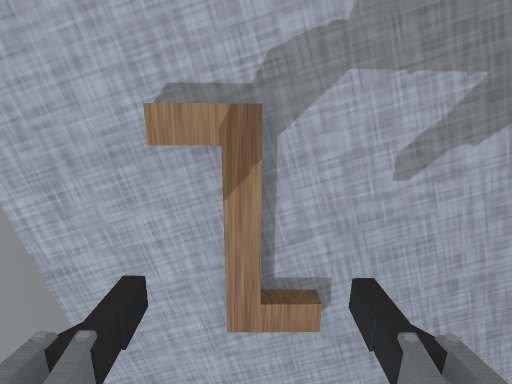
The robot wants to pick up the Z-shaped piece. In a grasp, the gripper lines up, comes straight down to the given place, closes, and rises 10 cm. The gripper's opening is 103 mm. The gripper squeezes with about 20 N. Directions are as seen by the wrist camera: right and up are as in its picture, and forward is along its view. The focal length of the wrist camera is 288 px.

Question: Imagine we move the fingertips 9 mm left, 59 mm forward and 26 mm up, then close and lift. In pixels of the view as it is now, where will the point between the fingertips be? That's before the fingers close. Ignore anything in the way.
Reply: [238, 226]

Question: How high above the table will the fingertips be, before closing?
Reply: 10 mm

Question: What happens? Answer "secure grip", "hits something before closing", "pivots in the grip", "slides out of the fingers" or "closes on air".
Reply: secure grip
